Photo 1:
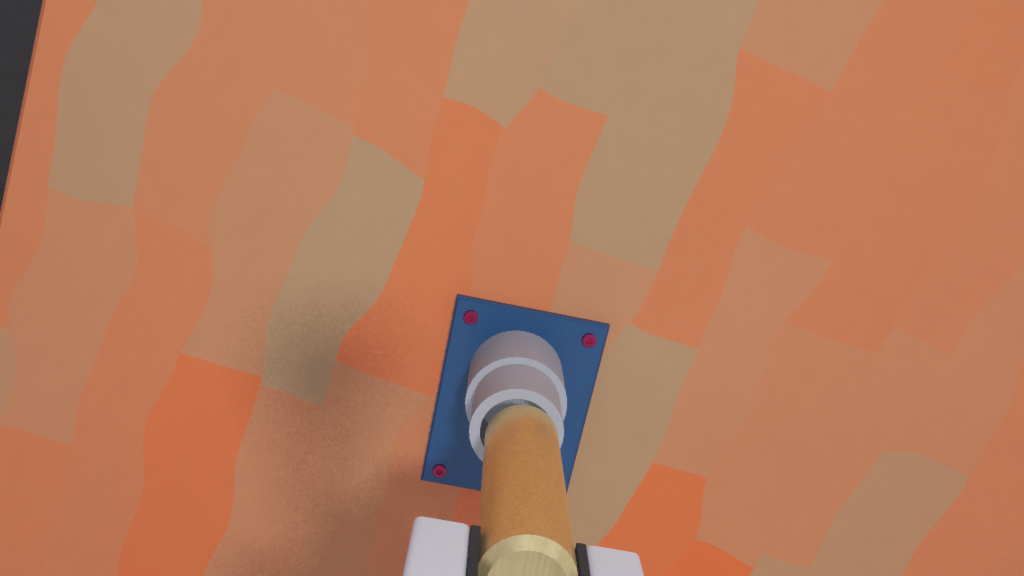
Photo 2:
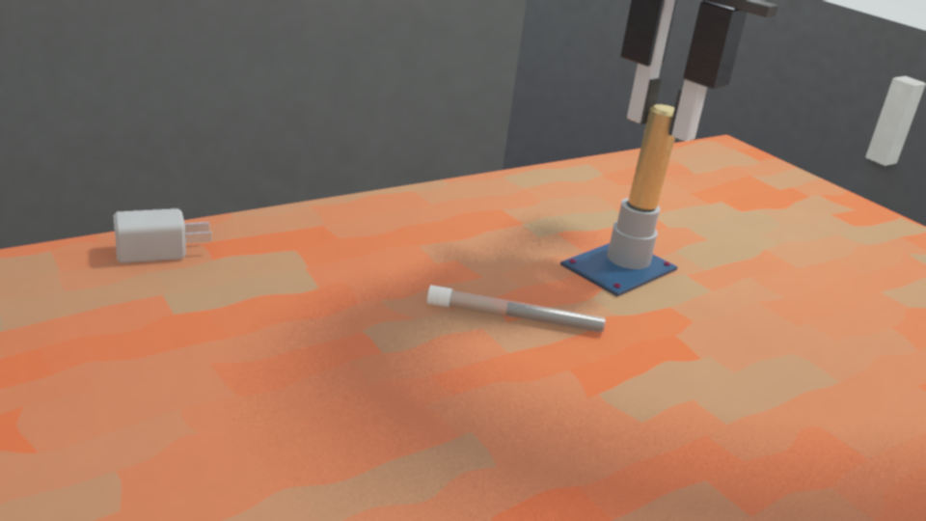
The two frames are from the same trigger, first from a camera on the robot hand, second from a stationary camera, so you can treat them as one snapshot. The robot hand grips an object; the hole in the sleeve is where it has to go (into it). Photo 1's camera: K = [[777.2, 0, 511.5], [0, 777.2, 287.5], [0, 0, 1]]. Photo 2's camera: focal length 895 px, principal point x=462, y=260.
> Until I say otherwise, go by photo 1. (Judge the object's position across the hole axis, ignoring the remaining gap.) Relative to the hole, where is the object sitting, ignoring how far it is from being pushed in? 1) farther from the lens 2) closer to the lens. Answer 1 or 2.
1
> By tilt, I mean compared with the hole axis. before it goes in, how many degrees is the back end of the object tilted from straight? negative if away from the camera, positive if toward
+2.8°
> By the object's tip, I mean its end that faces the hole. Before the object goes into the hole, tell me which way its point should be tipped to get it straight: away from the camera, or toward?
Toward
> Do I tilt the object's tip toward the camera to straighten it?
Yes.
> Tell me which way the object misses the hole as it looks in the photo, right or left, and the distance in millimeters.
Right, 1.2 millimeters
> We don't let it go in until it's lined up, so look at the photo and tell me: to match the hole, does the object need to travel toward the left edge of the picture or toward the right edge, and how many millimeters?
Toward the left edge, 1.2 mm
